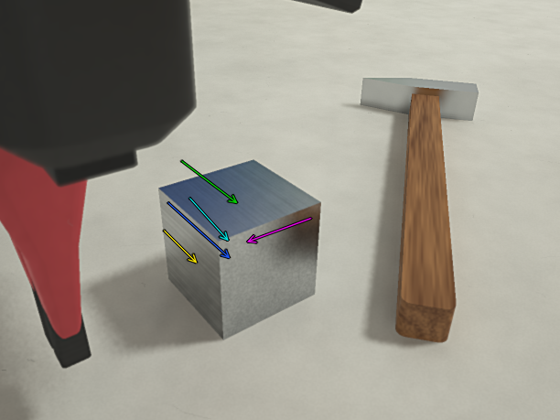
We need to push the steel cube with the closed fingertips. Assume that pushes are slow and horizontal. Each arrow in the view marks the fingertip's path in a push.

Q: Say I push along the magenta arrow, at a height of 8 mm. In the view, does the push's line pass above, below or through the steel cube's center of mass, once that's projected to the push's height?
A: Above it

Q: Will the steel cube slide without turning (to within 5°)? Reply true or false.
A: false
